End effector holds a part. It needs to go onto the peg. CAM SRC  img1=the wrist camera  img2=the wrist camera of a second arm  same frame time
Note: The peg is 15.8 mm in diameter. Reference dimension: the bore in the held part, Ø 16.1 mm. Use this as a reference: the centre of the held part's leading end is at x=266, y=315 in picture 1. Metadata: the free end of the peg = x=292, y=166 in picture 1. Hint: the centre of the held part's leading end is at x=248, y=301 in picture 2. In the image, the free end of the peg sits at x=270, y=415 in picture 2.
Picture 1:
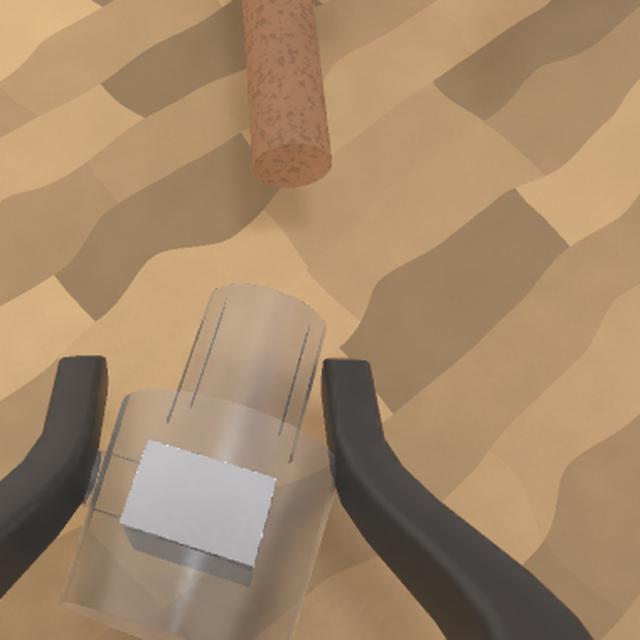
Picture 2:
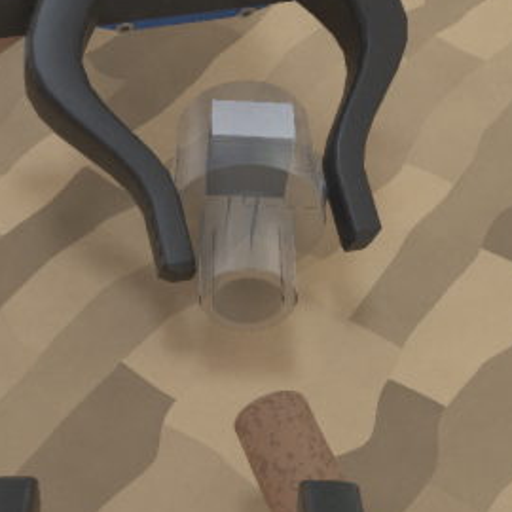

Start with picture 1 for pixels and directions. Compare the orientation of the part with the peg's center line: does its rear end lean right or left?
left
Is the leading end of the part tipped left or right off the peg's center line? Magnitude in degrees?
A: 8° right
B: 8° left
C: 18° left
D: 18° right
D
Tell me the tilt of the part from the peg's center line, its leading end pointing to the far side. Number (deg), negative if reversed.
5
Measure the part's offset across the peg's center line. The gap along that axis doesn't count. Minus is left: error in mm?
-7 mm
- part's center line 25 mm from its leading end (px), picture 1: x=227, y=444
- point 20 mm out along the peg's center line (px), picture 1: x=300, y=256
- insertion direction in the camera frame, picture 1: [-0.03, -0.89, 0.46]
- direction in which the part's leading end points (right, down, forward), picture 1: [0.30, -0.83, 0.48]
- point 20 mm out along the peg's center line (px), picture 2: x=237, y=343
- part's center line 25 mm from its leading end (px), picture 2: x=245, y=221
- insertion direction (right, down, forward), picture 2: [0.30, 0.74, -0.61]
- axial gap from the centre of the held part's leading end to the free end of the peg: 32 mm
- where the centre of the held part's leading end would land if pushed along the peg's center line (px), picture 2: x=301, y=409
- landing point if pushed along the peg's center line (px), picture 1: x=257, y=169
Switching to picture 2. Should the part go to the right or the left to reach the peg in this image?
The left
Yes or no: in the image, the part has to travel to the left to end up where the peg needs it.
Yes
